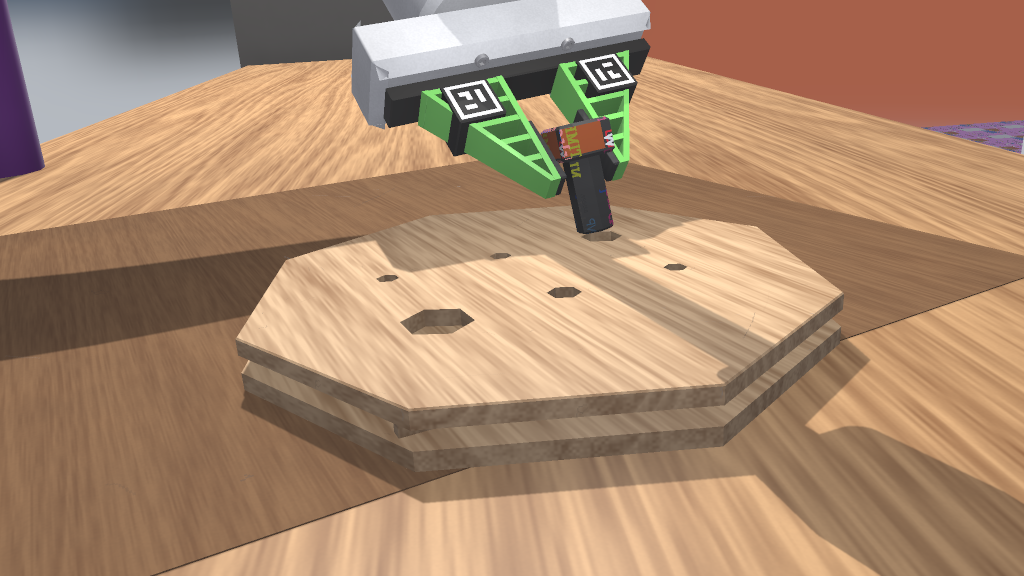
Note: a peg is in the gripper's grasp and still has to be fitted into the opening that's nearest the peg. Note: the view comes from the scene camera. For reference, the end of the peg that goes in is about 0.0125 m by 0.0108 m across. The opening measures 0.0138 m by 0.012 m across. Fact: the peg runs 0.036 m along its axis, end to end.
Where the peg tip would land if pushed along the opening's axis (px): (595, 233)
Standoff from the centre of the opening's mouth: 1 mm
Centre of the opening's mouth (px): (601, 235)

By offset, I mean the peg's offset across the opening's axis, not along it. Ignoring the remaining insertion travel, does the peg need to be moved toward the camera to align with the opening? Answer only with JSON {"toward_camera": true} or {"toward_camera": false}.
{"toward_camera": true}

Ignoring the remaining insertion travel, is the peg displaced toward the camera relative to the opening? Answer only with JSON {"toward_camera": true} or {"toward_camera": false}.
{"toward_camera": false}
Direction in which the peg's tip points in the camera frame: [0.22, 0.96, 0.18]
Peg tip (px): (595, 230)

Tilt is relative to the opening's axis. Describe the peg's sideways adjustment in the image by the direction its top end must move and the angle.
Right, 11°
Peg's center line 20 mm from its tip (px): (583, 171)

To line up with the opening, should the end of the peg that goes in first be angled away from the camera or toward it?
away
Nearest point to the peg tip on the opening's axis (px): (601, 232)
